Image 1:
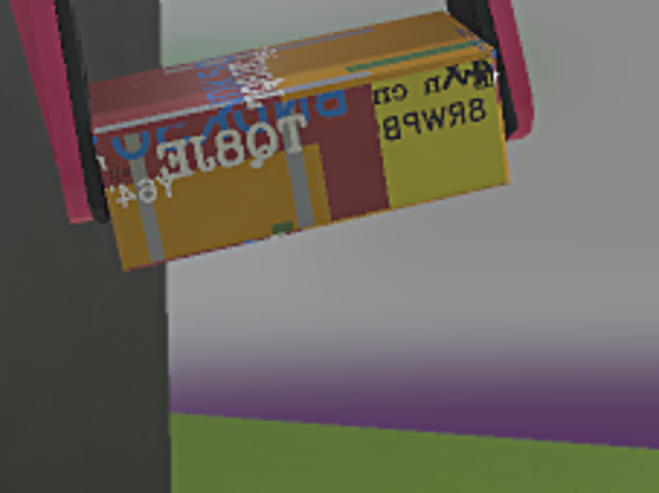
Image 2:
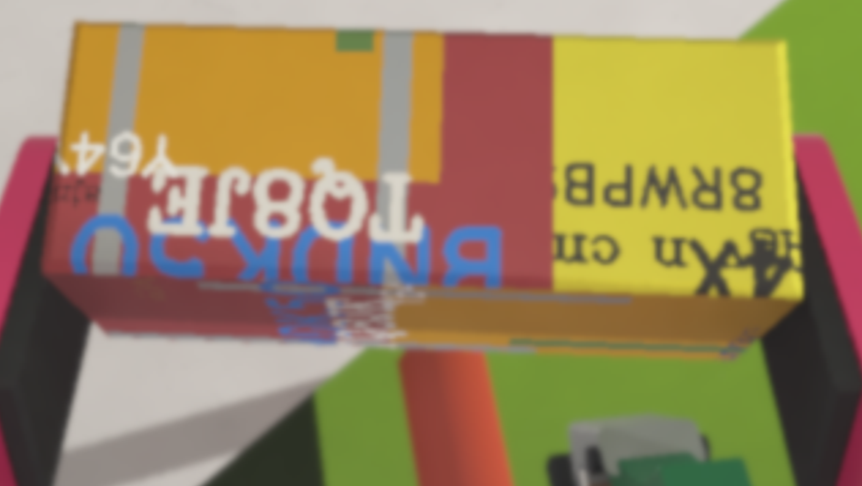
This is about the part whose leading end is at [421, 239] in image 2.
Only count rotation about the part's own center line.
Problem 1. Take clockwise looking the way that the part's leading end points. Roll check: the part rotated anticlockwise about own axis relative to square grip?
No
